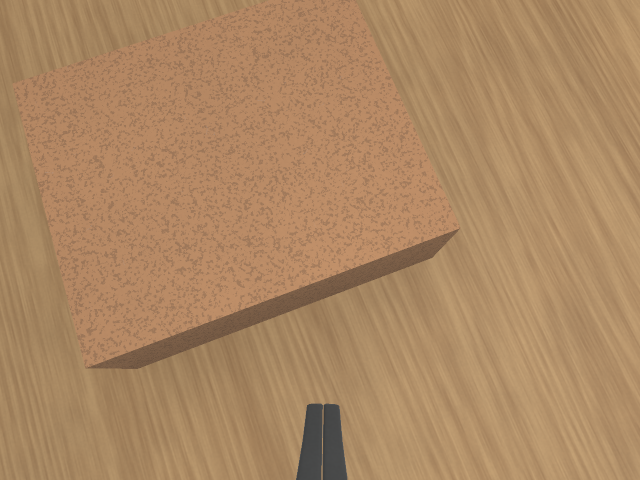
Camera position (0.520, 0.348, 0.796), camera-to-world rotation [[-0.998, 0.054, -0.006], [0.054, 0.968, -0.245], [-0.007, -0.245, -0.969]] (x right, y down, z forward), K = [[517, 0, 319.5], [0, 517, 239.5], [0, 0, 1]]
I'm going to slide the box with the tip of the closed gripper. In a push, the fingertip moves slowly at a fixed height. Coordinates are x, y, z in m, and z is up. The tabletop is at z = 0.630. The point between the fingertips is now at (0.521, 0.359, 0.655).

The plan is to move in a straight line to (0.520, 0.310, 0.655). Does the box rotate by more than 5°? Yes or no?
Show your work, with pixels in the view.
The push goes from (323, 414) to (316, 232).
In the view, it goes mostly up.
The center of mass is at (238, 177). Projected to the push's height, it's at (234, 169).
The push's line passes right of the center of mass.
Pushing up, right of the center of mass, turns it counterclockwise.
Answer: Yes
